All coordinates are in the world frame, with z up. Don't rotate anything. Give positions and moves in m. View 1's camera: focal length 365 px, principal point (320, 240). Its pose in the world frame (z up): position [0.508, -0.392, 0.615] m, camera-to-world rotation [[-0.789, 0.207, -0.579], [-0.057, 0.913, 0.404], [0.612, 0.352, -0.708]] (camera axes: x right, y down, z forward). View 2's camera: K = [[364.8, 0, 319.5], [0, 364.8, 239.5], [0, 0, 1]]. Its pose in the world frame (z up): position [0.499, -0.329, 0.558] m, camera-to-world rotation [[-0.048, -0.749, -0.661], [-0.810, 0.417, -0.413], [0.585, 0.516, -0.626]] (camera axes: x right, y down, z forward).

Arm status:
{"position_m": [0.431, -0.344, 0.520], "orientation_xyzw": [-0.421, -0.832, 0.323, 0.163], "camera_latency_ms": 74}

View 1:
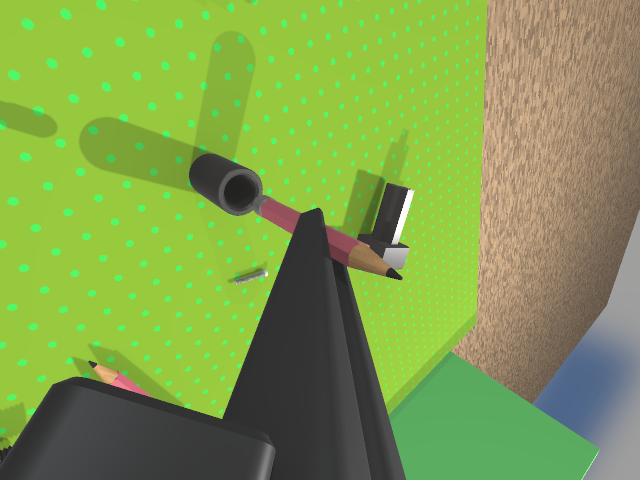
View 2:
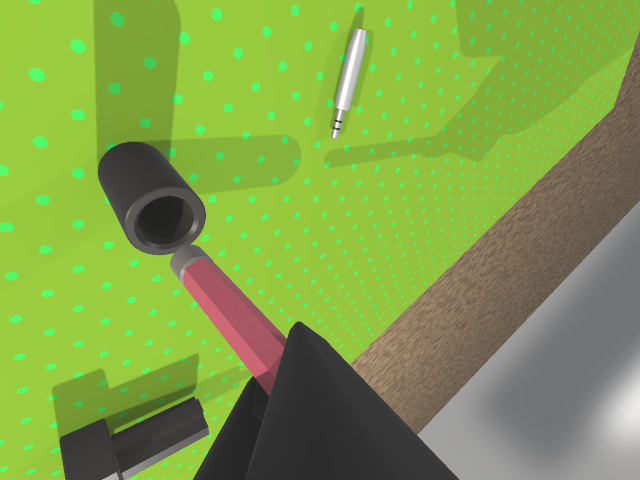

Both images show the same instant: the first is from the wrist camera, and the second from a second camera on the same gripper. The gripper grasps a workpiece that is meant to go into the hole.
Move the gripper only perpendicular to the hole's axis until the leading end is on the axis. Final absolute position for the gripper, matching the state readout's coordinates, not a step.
[0.432, -0.345, 0.520]
